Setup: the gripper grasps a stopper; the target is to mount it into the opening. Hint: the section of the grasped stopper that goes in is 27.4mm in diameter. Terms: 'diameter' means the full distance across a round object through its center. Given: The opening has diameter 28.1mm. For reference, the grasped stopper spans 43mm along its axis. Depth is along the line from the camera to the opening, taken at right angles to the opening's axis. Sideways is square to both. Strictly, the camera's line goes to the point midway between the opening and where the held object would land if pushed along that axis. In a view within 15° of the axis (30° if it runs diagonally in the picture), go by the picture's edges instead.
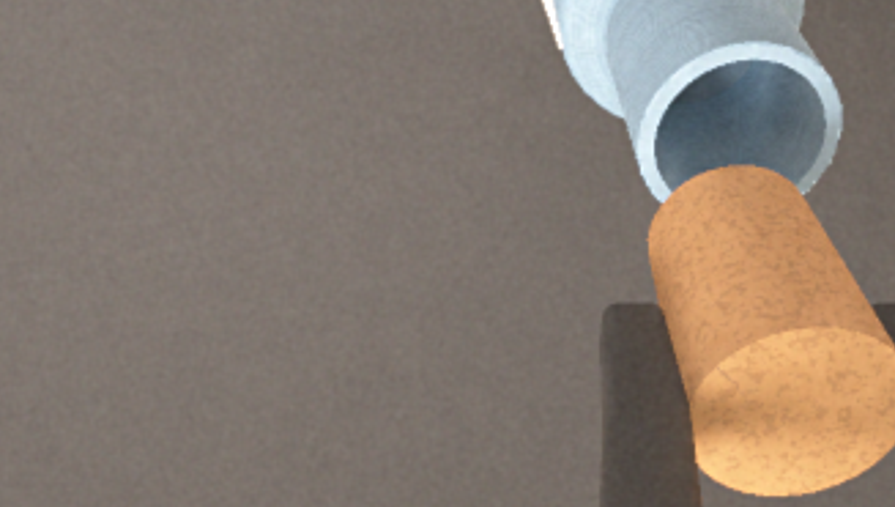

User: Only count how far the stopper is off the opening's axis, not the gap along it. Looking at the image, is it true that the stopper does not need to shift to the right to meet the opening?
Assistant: No

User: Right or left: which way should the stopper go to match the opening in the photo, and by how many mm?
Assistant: Right, 8 mm

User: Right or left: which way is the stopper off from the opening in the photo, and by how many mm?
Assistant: Left, 8 mm

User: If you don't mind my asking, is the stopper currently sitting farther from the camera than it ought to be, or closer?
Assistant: farther

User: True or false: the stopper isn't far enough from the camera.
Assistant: False
